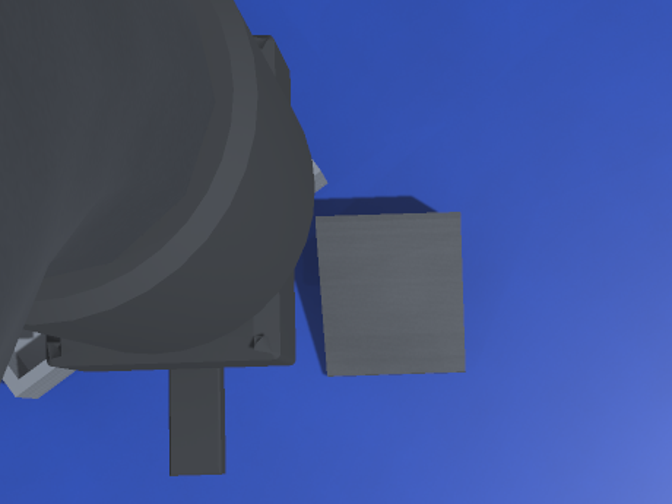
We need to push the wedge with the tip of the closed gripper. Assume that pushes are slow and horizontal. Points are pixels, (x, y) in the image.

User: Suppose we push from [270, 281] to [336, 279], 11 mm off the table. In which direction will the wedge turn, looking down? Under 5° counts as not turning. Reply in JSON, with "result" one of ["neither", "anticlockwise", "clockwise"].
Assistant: {"result": "neither"}

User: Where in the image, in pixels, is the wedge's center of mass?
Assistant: [392, 278]
